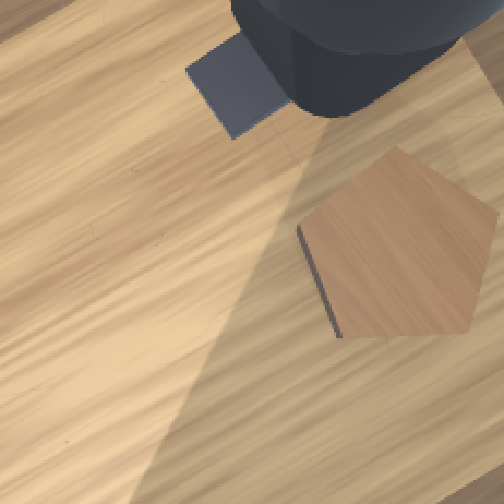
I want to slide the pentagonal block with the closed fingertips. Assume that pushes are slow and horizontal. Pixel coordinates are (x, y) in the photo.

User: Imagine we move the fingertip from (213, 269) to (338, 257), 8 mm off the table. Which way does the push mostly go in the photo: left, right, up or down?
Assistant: right

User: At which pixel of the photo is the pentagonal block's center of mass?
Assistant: (395, 253)

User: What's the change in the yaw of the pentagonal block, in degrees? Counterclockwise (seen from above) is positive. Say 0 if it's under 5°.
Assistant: 0
